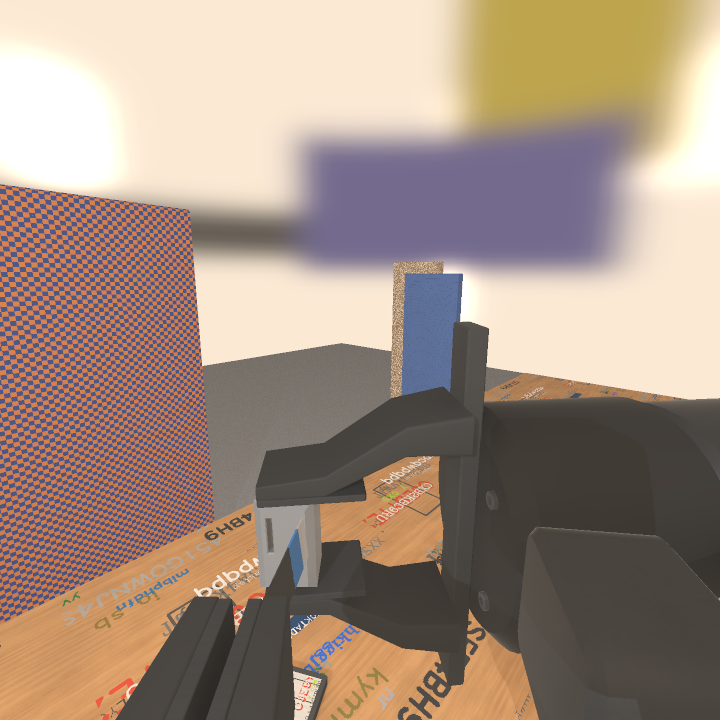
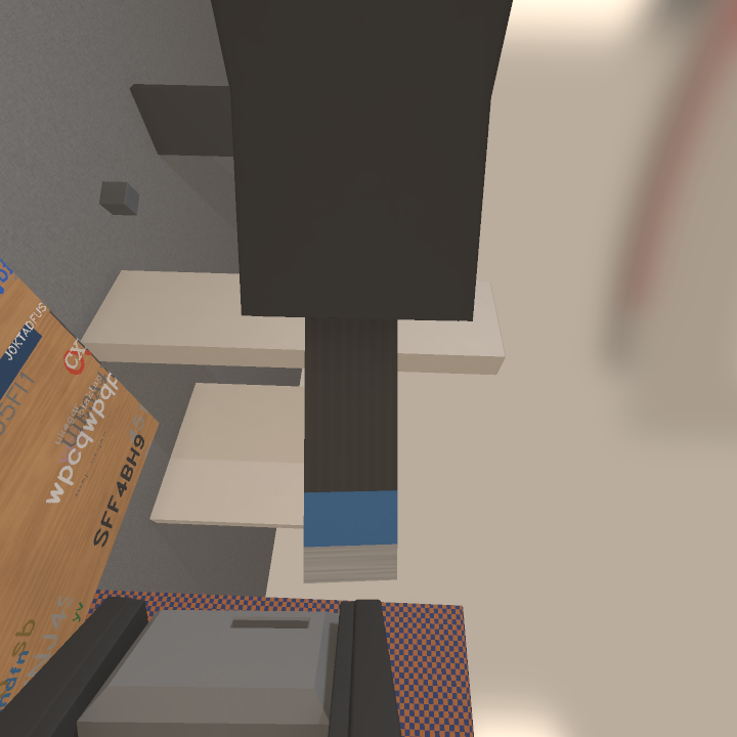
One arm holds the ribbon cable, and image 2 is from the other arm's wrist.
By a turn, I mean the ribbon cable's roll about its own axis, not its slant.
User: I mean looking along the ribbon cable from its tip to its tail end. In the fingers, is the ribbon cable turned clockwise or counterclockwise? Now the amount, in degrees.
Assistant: 5° clockwise

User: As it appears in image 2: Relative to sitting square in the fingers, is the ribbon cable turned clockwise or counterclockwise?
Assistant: counterclockwise

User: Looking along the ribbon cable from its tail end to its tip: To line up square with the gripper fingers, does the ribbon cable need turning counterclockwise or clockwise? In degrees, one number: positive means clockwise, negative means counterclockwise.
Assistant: 5

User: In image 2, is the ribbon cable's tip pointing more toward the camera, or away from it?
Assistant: away

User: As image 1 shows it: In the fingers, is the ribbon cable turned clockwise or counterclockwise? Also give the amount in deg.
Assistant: 5° counterclockwise
